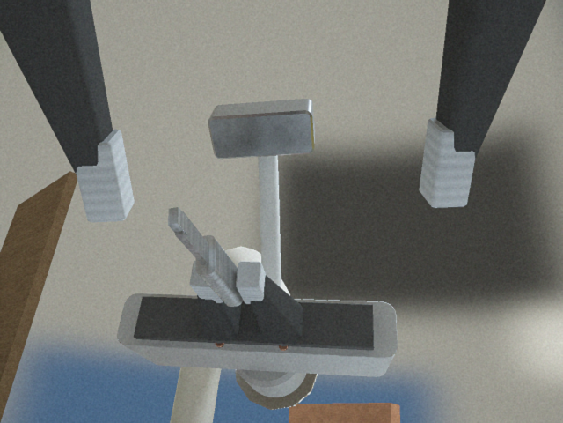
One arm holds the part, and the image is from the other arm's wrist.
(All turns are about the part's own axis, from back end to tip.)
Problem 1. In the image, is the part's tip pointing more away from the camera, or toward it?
toward
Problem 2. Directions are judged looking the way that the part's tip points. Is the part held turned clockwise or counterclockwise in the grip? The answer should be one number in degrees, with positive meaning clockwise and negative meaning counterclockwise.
8
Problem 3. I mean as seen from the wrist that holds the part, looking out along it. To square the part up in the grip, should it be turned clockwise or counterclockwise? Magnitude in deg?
counterclockwise, 8 degrees
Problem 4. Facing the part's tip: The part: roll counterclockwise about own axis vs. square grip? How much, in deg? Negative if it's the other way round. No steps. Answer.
8
